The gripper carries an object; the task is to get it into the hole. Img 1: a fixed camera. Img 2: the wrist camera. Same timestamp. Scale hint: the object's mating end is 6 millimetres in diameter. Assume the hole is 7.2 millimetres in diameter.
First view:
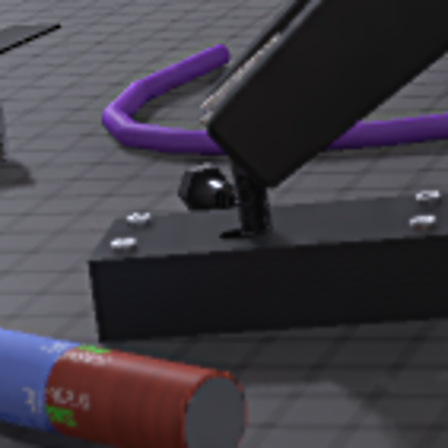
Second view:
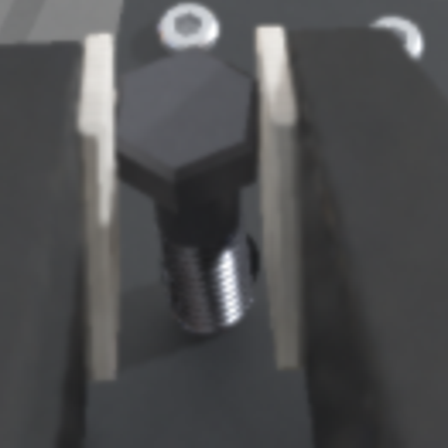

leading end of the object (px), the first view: [256, 230]
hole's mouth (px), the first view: [239, 234]
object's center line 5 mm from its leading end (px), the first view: [252, 203]
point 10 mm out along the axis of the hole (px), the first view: [232, 178]
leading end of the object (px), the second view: [210, 299]
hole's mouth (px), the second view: [209, 263]
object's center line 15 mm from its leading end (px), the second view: [193, 176]
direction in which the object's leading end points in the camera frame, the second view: [0.03, 0.73, 0.68]
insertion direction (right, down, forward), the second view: [-0.01, 0.71, 0.70]
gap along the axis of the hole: 0 mm
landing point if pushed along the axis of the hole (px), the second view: [210, 301]
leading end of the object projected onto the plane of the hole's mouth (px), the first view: [256, 232]
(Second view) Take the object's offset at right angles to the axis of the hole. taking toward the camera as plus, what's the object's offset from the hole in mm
+3 mm
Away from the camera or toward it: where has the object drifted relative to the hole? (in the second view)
Toward it
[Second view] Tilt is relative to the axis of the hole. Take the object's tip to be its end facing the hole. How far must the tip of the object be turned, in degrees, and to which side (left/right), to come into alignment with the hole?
2.0 degrees, left
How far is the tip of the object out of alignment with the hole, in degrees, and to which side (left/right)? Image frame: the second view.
2.0 degrees, right
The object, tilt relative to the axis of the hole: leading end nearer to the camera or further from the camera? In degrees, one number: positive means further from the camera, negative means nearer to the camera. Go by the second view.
-1.4
